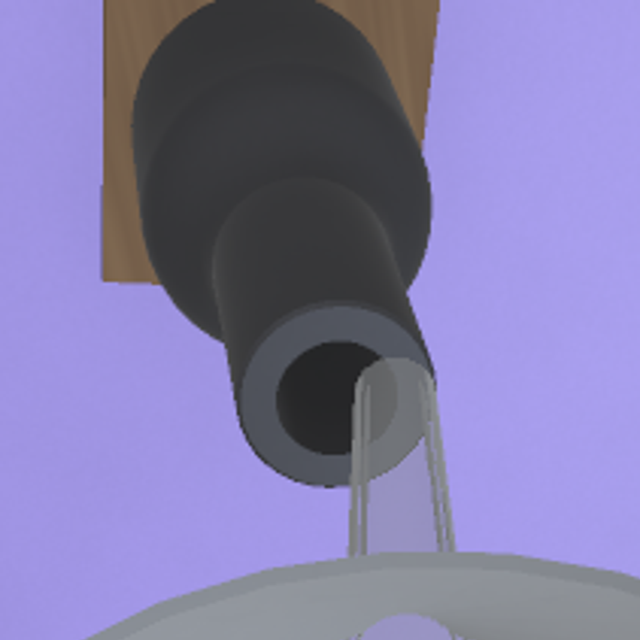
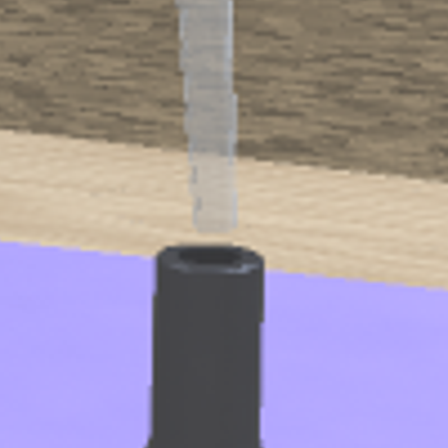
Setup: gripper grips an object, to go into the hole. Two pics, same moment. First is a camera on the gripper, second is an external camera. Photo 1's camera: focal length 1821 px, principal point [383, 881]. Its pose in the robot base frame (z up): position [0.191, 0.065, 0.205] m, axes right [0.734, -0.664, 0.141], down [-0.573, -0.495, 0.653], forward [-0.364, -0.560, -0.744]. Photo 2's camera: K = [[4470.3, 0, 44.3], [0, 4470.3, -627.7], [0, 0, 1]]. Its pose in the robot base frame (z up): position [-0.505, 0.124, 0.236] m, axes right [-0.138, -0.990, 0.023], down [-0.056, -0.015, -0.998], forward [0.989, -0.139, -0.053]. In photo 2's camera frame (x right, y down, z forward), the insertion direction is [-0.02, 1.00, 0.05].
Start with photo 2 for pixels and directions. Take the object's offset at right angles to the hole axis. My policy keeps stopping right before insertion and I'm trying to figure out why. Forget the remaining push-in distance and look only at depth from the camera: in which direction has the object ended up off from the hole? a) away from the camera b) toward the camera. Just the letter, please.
a
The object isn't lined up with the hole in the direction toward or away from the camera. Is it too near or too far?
Too far
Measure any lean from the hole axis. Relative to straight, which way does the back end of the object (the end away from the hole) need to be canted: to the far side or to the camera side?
Far side
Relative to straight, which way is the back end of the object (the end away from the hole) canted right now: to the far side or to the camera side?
Camera side
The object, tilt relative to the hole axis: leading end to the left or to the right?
Right
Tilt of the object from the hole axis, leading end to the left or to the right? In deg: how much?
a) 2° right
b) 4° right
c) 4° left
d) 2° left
b
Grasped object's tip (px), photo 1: [395, 395]
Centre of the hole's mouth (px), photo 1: [337, 399]
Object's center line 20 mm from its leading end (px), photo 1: [400, 521]
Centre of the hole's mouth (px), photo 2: [209, 256]
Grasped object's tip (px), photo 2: [215, 226]
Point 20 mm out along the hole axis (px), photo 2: [212, 126]
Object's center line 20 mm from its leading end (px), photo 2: [209, 100]
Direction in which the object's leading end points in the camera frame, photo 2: [0.05, 0.99, 0.16]
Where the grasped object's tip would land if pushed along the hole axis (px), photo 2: [214, 248]
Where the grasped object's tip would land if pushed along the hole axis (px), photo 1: [389, 376]
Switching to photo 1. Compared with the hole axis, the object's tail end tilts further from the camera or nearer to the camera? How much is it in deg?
Nearer, 2°
